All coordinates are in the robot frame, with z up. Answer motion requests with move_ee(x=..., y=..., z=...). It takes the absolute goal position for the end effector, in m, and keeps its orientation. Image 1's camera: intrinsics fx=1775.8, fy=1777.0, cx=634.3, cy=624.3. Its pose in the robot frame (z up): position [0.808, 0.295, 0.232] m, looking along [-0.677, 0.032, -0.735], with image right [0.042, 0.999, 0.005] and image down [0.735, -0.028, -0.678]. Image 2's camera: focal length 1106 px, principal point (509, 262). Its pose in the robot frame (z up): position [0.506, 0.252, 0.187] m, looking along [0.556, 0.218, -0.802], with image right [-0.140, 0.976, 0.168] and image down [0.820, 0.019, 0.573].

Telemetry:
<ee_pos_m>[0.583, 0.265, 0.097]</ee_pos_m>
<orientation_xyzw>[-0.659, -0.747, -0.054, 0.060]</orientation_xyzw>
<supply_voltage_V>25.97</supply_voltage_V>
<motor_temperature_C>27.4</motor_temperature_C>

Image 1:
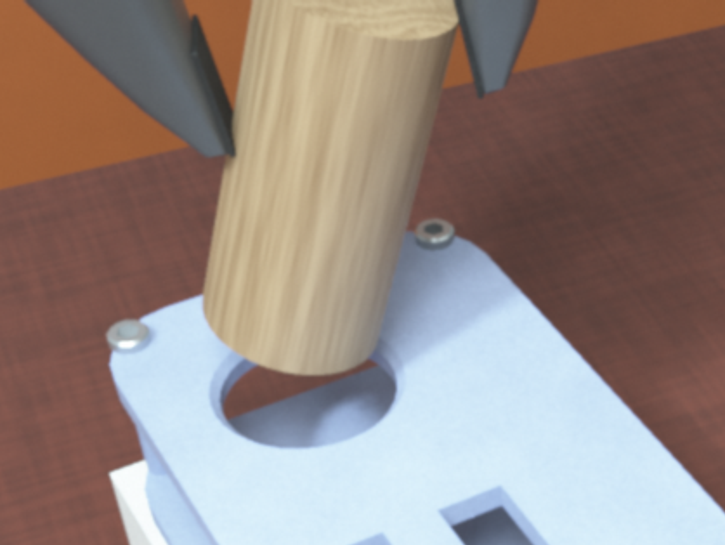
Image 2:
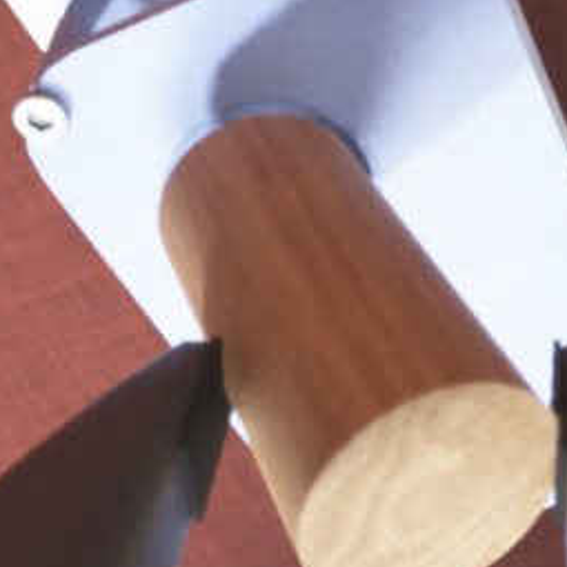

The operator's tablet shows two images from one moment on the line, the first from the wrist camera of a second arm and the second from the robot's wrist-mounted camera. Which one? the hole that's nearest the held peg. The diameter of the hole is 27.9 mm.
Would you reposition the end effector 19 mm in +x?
move_ee(x=0.602, y=0.265, z=0.097)
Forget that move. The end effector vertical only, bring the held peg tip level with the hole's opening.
move_ee(x=0.583, y=0.265, z=0.087)
